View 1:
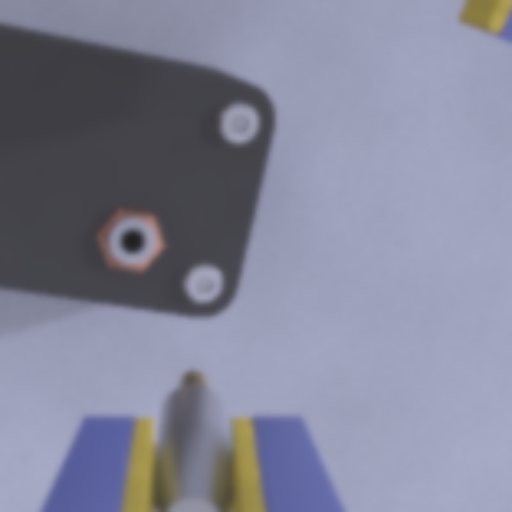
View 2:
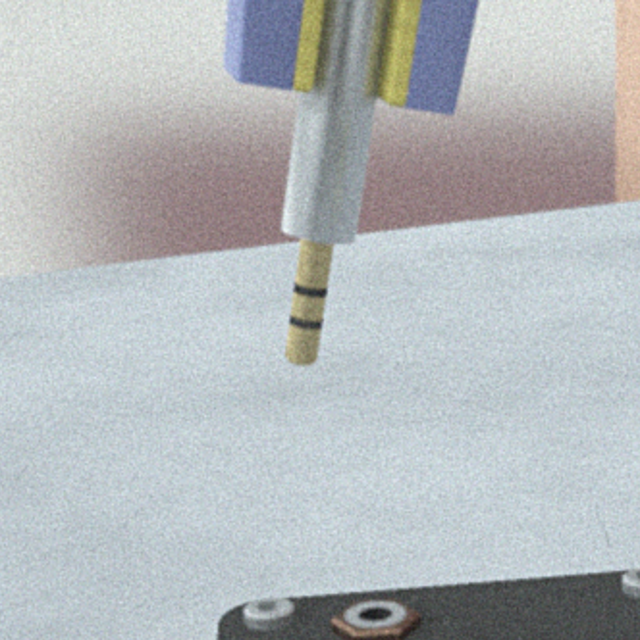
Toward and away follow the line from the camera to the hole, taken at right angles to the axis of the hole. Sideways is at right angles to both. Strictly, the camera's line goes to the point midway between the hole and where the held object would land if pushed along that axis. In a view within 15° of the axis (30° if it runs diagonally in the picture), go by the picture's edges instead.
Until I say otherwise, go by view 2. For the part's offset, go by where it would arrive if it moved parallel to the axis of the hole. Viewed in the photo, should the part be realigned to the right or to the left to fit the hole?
Right
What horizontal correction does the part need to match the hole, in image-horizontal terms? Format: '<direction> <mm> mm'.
right 6.0 mm
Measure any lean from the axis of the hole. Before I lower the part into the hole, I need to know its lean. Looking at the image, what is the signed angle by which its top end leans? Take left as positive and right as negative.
-12°
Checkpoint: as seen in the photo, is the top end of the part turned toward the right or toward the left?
right
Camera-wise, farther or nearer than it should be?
Farther
